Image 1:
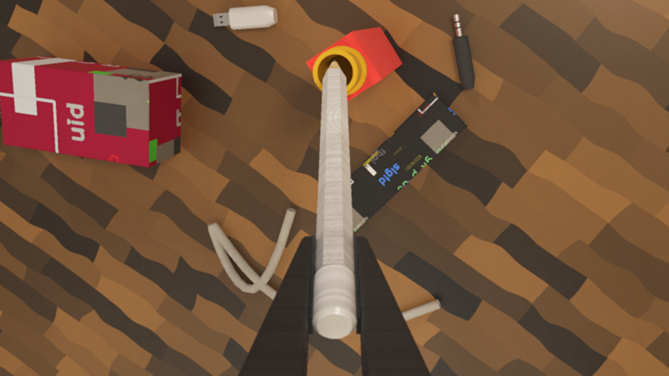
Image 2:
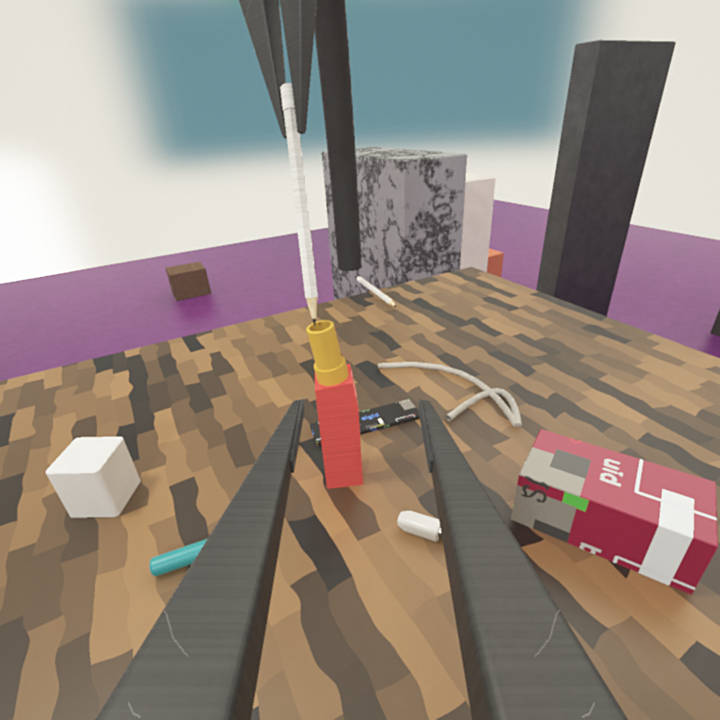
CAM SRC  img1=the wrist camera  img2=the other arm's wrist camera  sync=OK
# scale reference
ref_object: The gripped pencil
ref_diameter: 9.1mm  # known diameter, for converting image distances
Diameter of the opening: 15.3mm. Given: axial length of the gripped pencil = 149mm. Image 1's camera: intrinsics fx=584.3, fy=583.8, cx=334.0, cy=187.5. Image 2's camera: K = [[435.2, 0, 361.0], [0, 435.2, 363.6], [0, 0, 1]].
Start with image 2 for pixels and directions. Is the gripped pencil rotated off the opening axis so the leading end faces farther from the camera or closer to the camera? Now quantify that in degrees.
closer, 20°

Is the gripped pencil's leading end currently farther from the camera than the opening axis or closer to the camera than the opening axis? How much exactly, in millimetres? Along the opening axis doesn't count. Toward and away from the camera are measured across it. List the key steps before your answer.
Leading end at (314, 325), opening at (319, 326)
Gap along the axis ≈ 3.4 mm
Pushed straight in, it lands at (316, 329)
Its miss has a component of 2.3 px closer to the camera
Scale that way ≈ 0.6 px/mm
Offset = 2.3 / 0.6 = 3.8 mm
Answer: closer, 3.8 mm

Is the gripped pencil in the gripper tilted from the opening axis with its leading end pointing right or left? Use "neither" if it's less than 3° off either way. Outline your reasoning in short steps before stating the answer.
Leading end at (314, 325)
50 mm back along its center line: (306, 249)
If it were straight, that would be at (295, 253)
The difference has a component of 11.4 px right
At about 1.56 px/mm, that's 11.4 / 1.56 = 7.3 mm
Its rear end leans asin(7.3 / 50) = 8° that way, so its leading end points left
Answer: left

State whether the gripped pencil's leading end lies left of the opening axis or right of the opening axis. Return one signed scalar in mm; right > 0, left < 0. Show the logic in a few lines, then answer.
Leading end at (314, 325), opening at (319, 326)
Gap along the axis ≈ 3.4 mm
Pushed straight in, it lands at (316, 329)
Its miss has a component of 4.6 px left
Scale that way ≈ 1.46 px/mm
Offset = 4.6 / 1.46 = 3.2 mm
Answer: -3.2
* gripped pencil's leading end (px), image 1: (334, 60)
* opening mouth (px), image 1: (335, 72)
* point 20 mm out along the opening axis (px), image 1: (330, 73)
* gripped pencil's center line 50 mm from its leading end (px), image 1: (334, 112)
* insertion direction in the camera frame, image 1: [0.10, -0.21, 0.97]
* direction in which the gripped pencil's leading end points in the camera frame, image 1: [0.00, -0.54, 0.84]
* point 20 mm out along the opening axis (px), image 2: (313, 299)
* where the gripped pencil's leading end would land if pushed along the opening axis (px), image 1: (335, 60)
